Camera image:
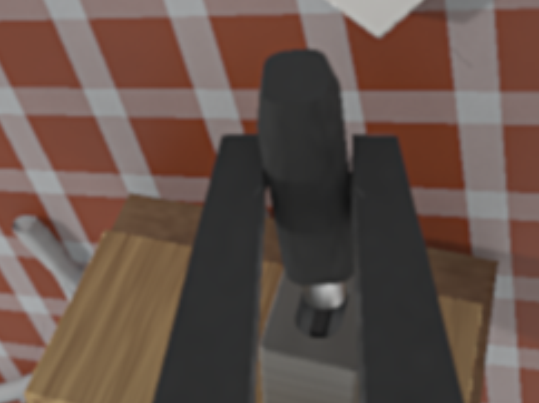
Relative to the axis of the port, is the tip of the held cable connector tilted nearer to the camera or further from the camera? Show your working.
If it were straight, the held cable connector would be seen about 37° from end-on
It's seen about 39° from end-on
Its tail end leans 39 - 37 = 2° further from the camera, so its tip points nearer to the camera
Answer: Nearer
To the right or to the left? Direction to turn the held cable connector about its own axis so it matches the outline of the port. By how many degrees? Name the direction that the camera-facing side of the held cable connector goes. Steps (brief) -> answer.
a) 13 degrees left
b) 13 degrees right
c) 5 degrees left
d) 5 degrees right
Across its tip, its midline runs from (303, 279) to (346, 277)
Matched to the port, that would run from (303, 276) to (345, 281)
So it's rolled about 13° to the right
Answer: a
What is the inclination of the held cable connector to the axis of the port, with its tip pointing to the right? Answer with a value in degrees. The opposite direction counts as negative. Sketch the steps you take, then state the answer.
Tip at (324, 278)
30 mm back along its center line: (306, 155)
If it were straight, that would be at (325, 159)
The difference has a component of 19.4 px to the left
At about 6.55 px/mm, that's 19.4 / 6.55 = 3.0 mm
Its tail end leans asin(3.0 / 30) = 6° that way, so its tip points to the right
Answer: 6
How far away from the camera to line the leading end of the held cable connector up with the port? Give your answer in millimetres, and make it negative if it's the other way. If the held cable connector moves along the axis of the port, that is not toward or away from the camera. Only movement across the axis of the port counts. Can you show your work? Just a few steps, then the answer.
Tip at (324, 278), port at (322, 305)
Gap along the axis ≈ 5.2 mm
Pushed straight in, it lands at (324, 296)
Its miss has a component of 8.6 px further from the camera
Scale that way ≈ 4.62 px/mm
Offset = 8.6 / 4.62 = 1.9 mm
Answer: -1.9
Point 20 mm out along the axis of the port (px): (322, 232)
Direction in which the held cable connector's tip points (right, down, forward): [0.16, 0.73, 0.66]
